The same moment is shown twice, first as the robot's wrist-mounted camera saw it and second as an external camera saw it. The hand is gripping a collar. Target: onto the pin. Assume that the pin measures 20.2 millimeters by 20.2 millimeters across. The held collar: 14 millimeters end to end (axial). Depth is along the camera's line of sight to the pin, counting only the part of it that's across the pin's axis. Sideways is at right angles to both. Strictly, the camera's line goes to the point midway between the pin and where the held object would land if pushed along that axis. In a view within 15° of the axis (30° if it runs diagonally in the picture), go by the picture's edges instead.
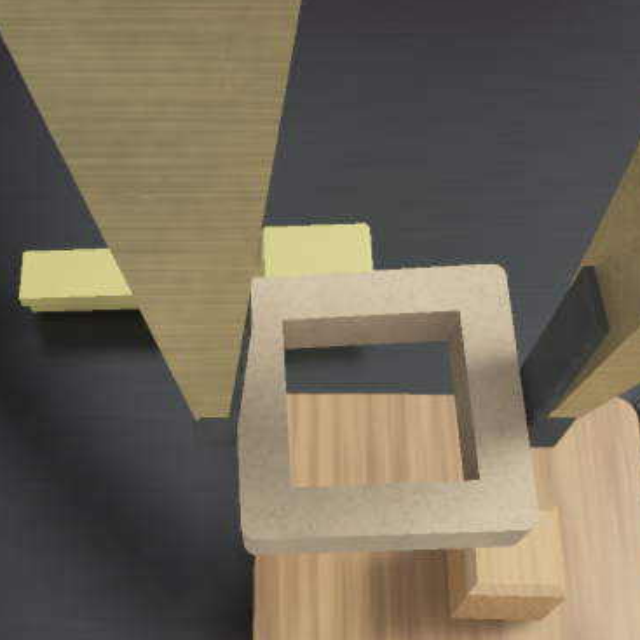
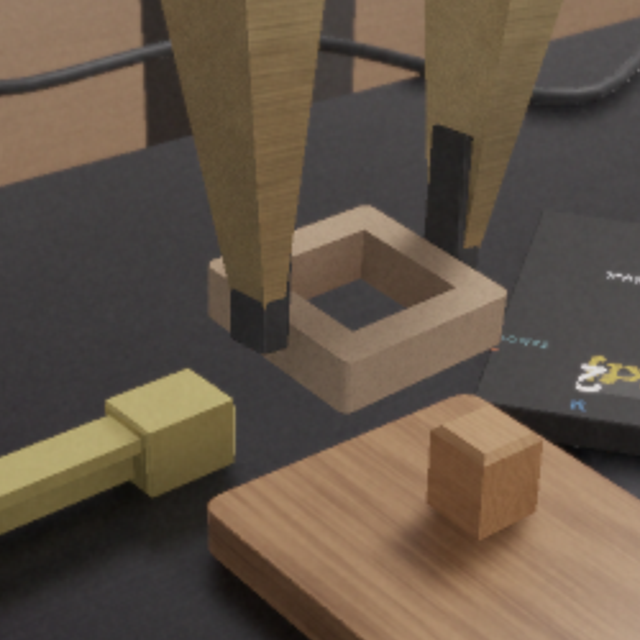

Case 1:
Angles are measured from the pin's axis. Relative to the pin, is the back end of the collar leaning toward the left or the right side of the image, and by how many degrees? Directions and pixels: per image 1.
Toward the right side, 1.8 degrees

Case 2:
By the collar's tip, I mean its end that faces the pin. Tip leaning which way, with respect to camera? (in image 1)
Away from the camera.

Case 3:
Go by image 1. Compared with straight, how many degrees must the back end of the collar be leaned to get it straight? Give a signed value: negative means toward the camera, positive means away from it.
+4.1°

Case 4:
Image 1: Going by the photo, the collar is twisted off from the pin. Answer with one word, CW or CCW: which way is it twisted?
CCW

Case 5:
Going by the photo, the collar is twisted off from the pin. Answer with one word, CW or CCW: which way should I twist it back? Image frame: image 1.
CW

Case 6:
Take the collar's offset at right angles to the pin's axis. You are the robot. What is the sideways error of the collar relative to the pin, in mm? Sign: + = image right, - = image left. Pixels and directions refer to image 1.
-35 mm

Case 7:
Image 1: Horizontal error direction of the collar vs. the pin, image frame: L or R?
L
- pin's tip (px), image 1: [514, 546]
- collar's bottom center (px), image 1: [370, 421]
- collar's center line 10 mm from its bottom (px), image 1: [375, 404]
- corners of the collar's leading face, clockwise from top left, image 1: [234, 310], [489, 295], [522, 546], [244, 555]
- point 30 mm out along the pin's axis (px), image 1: [549, 500]
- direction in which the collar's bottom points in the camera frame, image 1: [0.11, 0.33, 0.94]
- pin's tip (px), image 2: [487, 428]
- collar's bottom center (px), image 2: [354, 328]
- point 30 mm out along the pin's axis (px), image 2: [495, 325]
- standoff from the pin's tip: 33 mm
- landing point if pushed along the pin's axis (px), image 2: [351, 446]
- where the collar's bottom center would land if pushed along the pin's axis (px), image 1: [357, 481]

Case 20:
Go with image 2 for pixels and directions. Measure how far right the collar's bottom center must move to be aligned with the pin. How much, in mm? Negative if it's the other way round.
34

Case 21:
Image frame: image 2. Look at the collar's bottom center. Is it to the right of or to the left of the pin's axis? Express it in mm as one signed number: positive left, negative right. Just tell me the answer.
34

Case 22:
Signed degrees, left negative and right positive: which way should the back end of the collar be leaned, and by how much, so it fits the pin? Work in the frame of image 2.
-2.9°

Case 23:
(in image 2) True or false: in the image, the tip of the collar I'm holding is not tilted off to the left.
False
